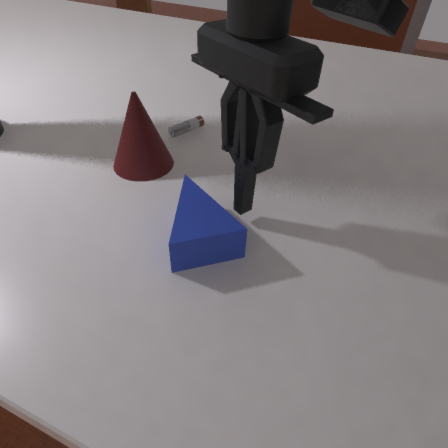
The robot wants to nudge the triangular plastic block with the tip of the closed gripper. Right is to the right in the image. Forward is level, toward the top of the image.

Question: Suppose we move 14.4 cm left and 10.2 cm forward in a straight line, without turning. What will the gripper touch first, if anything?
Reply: The cone
